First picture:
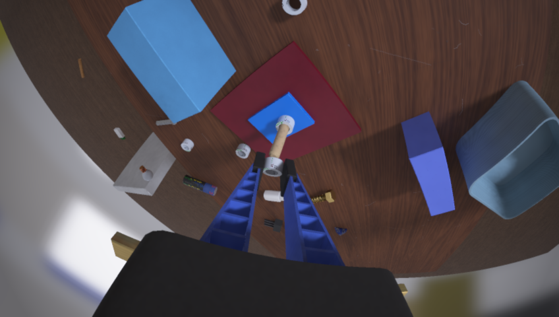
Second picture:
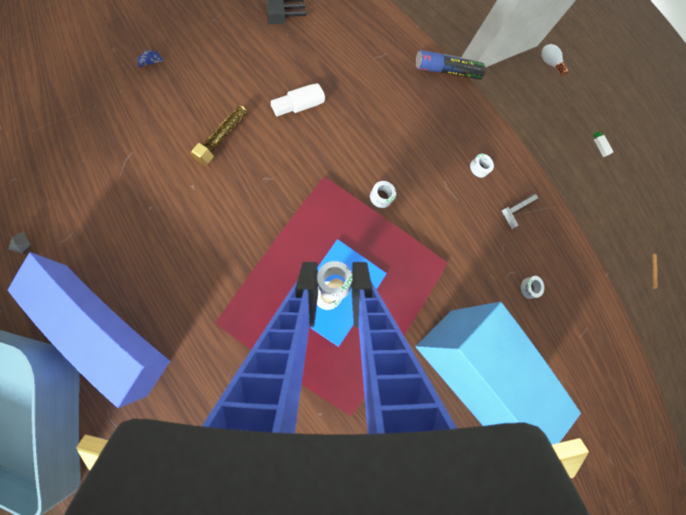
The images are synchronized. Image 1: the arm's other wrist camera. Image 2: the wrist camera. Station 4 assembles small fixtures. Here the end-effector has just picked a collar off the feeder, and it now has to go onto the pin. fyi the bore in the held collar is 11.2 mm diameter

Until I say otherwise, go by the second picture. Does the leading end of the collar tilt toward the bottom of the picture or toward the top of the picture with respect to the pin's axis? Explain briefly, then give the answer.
Leading end at (335, 284)
10 mm back along its center line: (334, 277)
If it were straight, that would be at (337, 281)
The difference has a component of 4.3 px toward the top of the picture
At about 2.02 px/mm, that's 4.3 / 2.02 = 2.1 mm
Its rear end leans asin(2.1 / 10) = 12° that way, so its leading end points toward the bottom of the picture
Final answer: down

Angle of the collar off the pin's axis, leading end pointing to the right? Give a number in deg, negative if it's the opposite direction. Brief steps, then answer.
Leading end at (335, 284)
10 mm back along its center line: (334, 277)
If it were straight, that would be at (337, 281)
The difference has a component of 2.7 px to the left
At about 2.03 px/mm, that's 2.7 / 2.03 = 1.3 mm
Its rear end leans asin(1.3 / 10) = 7° that way, so its leading end points to the right
Final answer: 7

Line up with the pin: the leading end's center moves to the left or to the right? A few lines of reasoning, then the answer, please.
Leading end at (335, 284), pin at (337, 287)
Gap along the axis ≈ 4.2 mm
Pushed straight on, it lands at (334, 285)
Its miss has a component of 3.2 px to the left
Scale that way ≈ 1.88 px/mm
Offset = 3.2 / 1.88 = 1.7 mm
Final answer: right
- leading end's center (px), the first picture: (273, 161)
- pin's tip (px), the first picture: (273, 156)
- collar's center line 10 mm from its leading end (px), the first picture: (271, 172)
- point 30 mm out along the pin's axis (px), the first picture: (263, 184)
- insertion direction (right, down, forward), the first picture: [0.26, -0.72, 0.64]
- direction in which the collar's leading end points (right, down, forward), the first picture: [0.17, -0.87, 0.46]
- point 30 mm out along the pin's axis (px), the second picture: (345, 278)
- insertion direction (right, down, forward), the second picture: [-0.14, 0.20, 0.97]
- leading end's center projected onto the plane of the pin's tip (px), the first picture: (275, 157)
